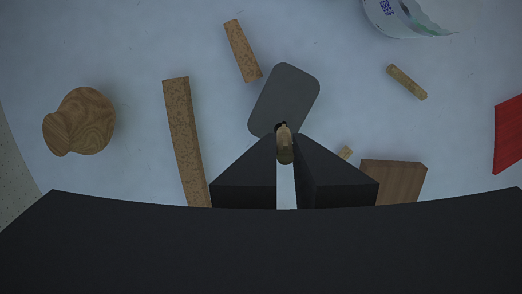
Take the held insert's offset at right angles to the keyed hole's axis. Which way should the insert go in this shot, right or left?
It should go left.
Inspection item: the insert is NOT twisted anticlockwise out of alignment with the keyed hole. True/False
False
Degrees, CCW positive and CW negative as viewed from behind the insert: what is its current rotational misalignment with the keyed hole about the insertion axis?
26°
